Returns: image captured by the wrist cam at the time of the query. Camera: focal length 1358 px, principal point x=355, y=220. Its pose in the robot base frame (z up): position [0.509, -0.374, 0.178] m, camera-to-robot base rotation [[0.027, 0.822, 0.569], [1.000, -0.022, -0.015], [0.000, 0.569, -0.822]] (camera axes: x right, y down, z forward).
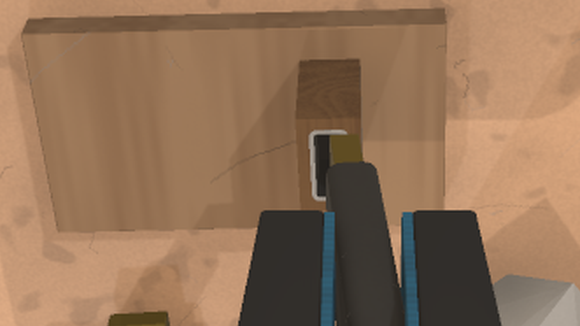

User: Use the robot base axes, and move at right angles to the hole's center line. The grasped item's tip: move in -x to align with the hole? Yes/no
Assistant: No

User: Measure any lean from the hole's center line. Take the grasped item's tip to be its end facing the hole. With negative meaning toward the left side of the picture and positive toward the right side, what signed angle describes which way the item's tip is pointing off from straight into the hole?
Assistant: -5°

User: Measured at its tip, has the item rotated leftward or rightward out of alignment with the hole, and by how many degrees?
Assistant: Leftward, 5°

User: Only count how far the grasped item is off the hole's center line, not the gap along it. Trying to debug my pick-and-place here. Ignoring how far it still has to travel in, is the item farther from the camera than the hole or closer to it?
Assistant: Closer

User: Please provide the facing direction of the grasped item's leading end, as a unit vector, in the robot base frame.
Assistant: [-0.01, -0.09, -1.00]

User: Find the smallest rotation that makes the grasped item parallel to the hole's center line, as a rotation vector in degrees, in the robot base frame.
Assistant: [5, -1, 0]

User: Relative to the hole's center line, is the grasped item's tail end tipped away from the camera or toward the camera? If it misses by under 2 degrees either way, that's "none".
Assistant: none

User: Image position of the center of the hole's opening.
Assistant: x=329, y=165

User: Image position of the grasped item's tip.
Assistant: x=344, y=166

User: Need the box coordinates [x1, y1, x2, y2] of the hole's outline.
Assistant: [313, 133, 345, 197]

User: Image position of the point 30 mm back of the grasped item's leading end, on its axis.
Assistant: x=363, y=285

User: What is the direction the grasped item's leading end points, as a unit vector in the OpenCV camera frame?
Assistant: [-0.09, -0.57, 0.82]

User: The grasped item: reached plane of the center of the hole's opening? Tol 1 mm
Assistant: No

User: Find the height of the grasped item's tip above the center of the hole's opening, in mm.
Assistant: 15.3 mm

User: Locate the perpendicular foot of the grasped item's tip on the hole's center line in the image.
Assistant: x=328, y=217

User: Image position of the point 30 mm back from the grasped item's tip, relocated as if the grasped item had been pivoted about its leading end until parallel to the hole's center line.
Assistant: x=342, y=284
